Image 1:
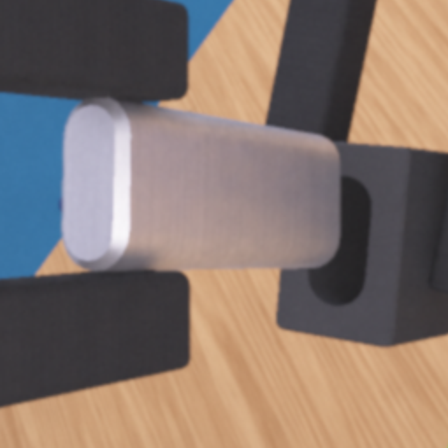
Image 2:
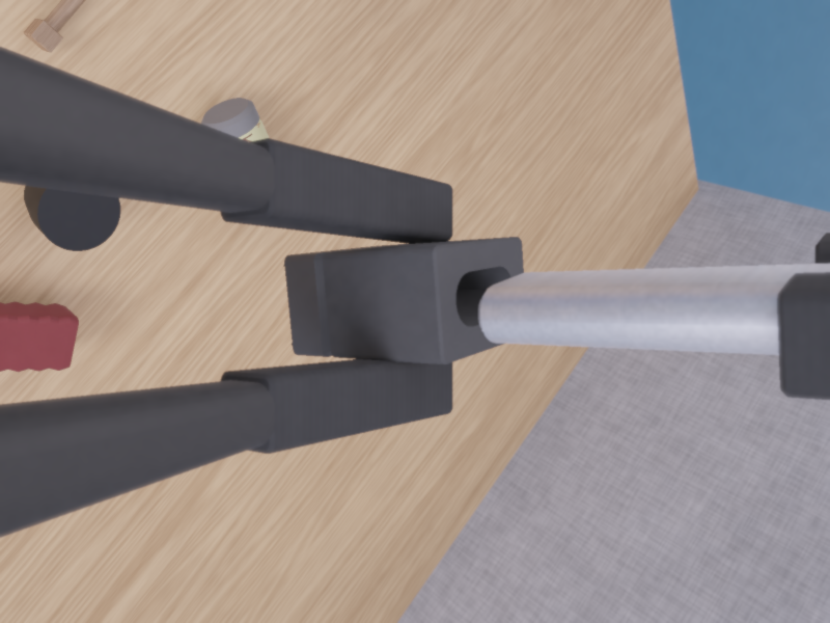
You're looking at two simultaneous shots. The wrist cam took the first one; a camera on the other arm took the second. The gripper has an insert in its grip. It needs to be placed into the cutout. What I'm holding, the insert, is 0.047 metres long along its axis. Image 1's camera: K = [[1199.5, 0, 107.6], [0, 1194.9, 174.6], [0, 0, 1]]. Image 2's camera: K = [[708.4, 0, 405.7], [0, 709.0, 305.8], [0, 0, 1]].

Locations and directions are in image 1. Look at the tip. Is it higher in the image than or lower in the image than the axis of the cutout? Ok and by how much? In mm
Higher, 5.1 mm
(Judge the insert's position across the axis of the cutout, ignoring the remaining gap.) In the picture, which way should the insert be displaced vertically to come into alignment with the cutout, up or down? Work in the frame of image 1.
Down
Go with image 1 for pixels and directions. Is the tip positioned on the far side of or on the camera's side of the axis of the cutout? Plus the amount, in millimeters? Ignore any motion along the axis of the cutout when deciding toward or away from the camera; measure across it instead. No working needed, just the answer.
Far side, 0.4 mm
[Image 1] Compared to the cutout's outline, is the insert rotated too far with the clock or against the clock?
against
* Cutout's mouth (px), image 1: [339, 240]
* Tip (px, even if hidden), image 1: [314, 201]
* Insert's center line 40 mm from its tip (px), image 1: [133, 186]
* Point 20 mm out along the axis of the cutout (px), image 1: [264, 242]
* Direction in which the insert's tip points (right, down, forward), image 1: [0.59, 0.06, 0.80]
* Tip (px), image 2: [506, 306]
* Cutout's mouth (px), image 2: [486, 295]
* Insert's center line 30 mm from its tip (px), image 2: [727, 307]
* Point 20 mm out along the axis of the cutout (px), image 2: [611, 294]
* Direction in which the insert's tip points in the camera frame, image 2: [-0.78, 0.00, 0.63]
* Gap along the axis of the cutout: 6.2 mm
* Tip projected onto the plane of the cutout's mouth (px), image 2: [469, 306]
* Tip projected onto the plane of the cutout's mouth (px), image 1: [335, 202]
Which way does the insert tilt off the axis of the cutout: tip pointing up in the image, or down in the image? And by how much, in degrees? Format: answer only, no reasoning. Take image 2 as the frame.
0 deg
